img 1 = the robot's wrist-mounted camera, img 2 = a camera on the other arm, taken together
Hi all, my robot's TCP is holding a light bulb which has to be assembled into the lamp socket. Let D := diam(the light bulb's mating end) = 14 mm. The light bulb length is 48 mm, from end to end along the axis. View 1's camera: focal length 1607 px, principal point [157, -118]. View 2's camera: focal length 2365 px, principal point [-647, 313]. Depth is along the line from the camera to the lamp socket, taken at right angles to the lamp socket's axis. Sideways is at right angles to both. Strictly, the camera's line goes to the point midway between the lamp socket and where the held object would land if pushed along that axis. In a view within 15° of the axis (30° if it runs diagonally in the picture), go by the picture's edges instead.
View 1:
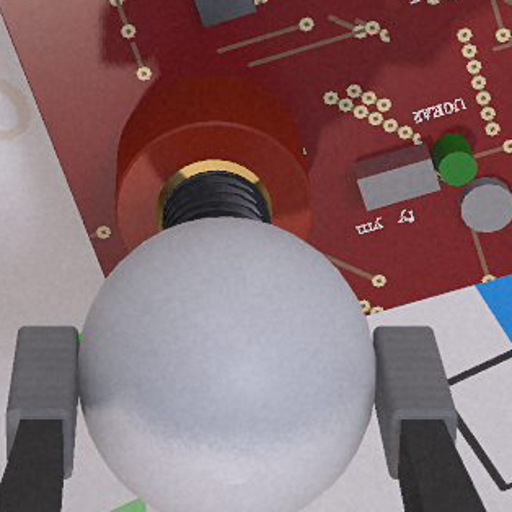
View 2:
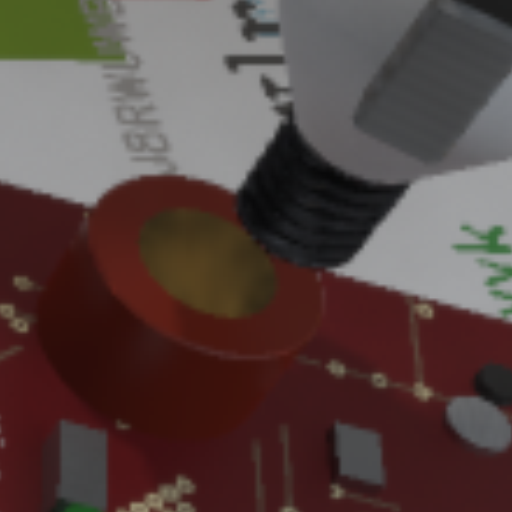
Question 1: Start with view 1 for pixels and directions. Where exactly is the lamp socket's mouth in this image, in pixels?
[213, 212]

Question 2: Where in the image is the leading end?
[215, 216]

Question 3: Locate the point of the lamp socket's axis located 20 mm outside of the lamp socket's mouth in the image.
[219, 294]

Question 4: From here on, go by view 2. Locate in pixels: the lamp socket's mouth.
[207, 262]

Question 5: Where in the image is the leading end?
[295, 223]

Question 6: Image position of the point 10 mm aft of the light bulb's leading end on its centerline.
[342, 159]

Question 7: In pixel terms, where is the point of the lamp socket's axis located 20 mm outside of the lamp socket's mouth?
[295, 136]

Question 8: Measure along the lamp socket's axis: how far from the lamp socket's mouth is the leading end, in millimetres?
9.9 mm

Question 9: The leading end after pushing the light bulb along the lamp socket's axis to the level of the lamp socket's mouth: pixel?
[251, 283]

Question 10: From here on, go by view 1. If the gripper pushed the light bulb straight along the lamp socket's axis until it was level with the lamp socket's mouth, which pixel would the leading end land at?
[213, 178]

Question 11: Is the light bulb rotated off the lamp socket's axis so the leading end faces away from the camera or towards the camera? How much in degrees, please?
0 deg

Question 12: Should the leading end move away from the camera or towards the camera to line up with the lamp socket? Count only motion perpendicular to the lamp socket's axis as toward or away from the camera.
away

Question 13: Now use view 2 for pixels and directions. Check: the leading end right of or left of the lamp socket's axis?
right

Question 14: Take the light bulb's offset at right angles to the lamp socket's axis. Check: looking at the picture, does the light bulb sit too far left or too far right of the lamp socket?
Too far right
